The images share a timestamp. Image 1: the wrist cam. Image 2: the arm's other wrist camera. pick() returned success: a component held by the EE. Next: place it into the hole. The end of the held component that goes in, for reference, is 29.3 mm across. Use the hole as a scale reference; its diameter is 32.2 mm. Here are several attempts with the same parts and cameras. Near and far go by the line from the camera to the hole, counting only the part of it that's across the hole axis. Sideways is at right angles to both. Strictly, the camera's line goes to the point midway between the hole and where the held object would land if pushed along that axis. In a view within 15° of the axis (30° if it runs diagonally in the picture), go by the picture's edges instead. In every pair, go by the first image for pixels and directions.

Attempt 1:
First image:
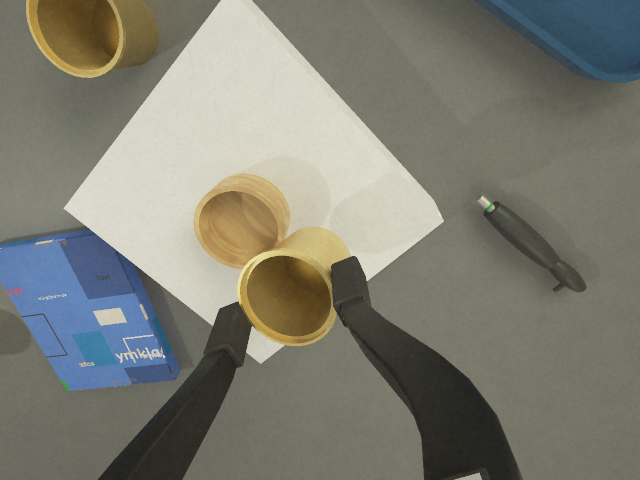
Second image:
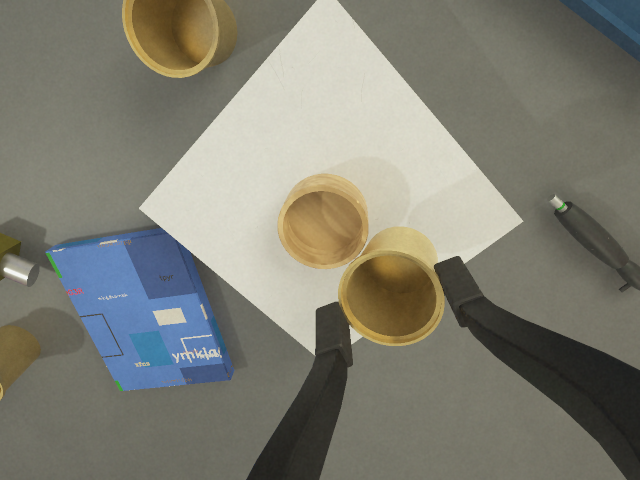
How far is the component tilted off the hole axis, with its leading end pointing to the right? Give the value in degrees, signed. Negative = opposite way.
12.5
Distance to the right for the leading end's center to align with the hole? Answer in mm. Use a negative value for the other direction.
-33.4
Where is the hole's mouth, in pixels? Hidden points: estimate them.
(238,229)
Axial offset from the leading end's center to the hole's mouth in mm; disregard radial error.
3.3 mm

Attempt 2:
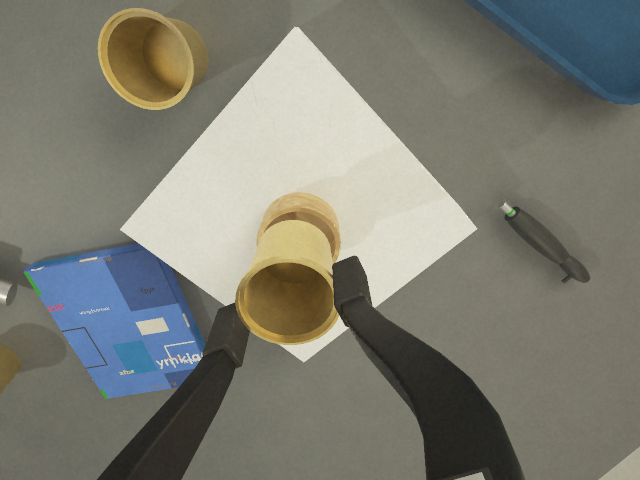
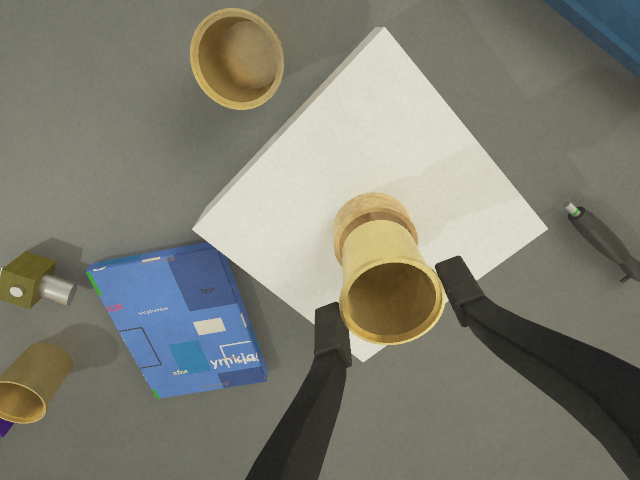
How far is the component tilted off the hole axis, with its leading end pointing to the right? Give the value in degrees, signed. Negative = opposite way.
0.0
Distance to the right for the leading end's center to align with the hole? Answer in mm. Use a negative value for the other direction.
1.5
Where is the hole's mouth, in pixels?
(298,245)
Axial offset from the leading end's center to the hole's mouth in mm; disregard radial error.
14.6 mm

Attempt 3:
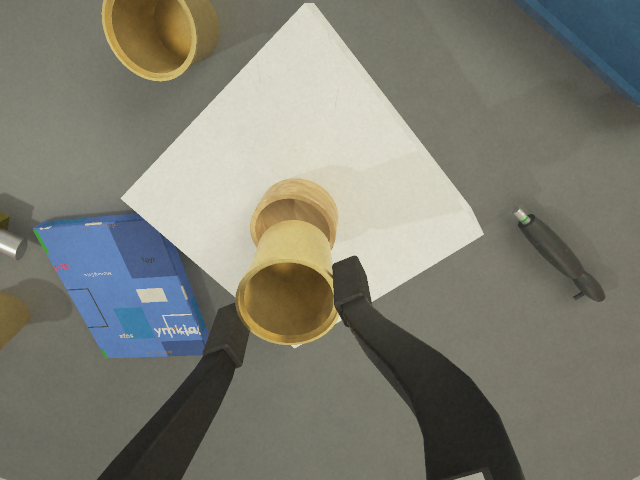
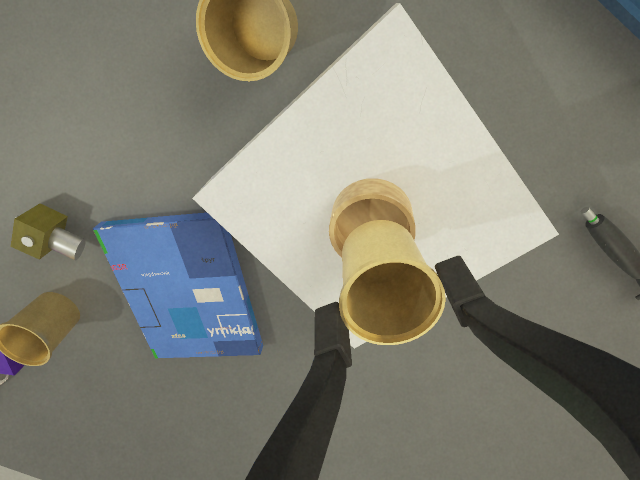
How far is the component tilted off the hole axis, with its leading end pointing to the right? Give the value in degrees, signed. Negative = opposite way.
-5.2
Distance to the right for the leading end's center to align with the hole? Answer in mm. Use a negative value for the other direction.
-3.3
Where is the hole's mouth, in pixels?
(292,233)
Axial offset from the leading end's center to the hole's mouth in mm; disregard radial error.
12.8 mm

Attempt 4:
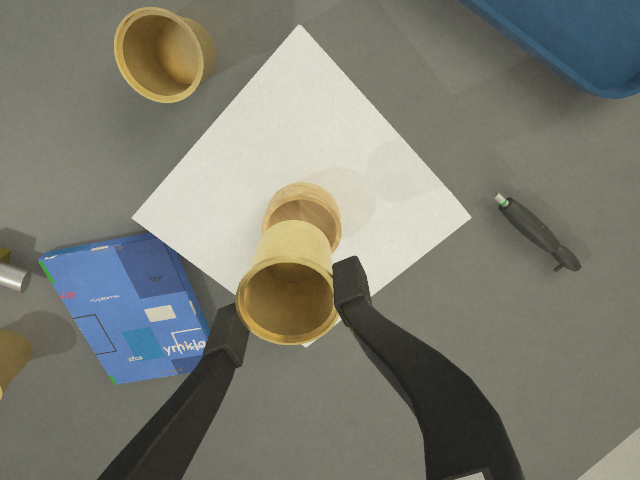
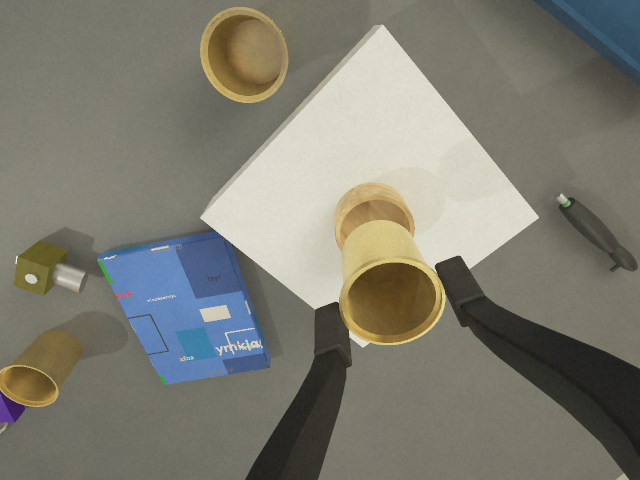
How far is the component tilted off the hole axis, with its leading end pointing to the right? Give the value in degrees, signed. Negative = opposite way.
0.0
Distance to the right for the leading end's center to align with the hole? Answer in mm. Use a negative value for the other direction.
2.2
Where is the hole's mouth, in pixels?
(301,232)
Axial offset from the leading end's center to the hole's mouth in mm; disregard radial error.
26.0 mm

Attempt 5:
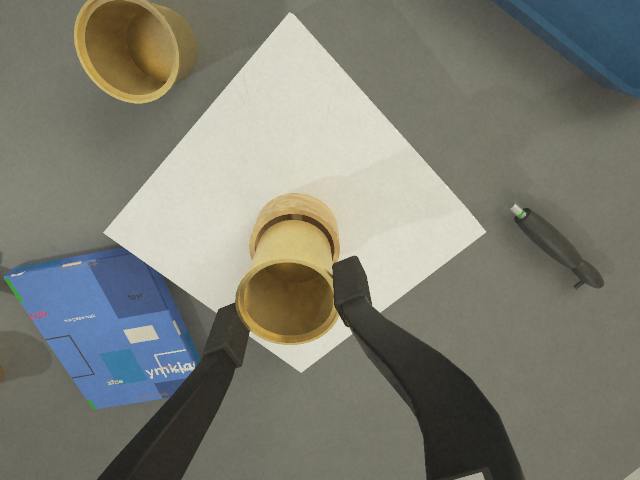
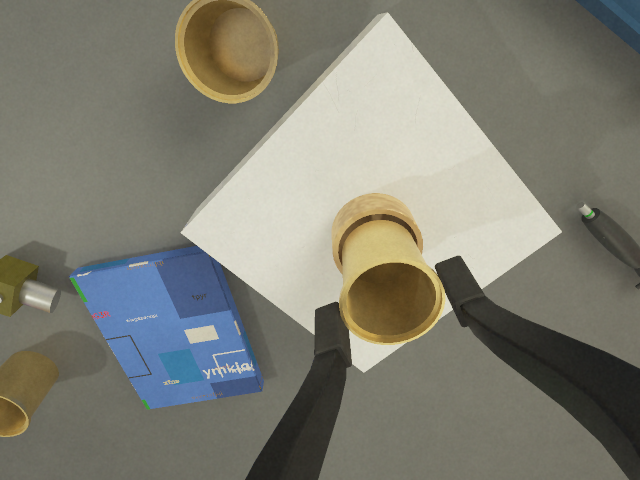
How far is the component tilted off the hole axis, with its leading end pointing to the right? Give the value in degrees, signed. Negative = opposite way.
0.0
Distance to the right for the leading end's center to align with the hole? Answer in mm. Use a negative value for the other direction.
0.0
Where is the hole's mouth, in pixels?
(294,250)
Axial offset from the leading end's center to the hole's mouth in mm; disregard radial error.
2.5 mm

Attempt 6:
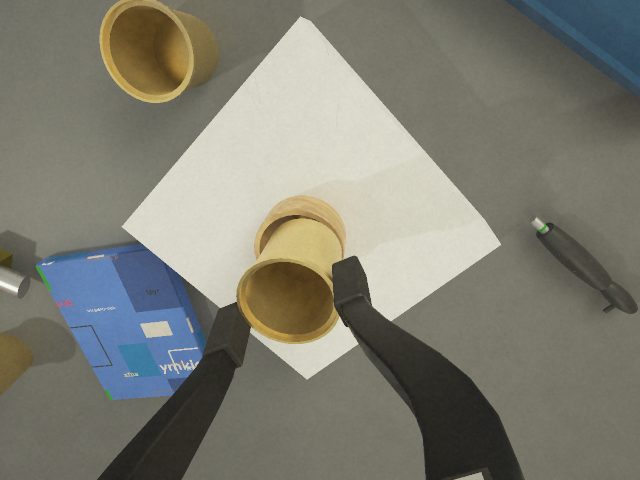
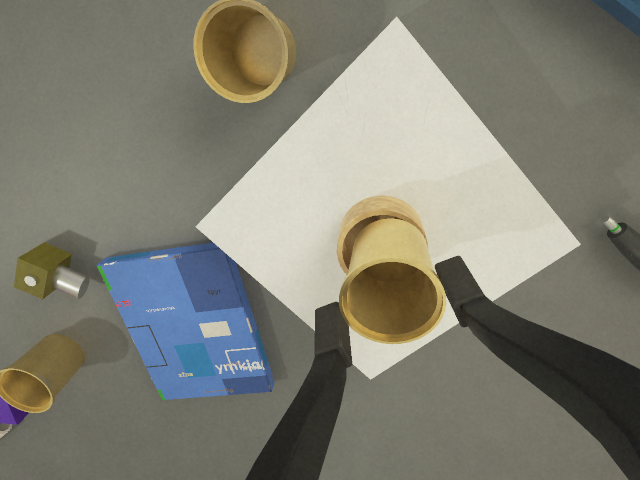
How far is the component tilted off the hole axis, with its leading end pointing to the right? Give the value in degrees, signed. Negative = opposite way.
0.3
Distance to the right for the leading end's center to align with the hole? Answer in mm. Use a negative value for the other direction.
-2.5
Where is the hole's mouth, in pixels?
(298,252)
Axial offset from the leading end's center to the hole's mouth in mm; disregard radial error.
1.9 mm
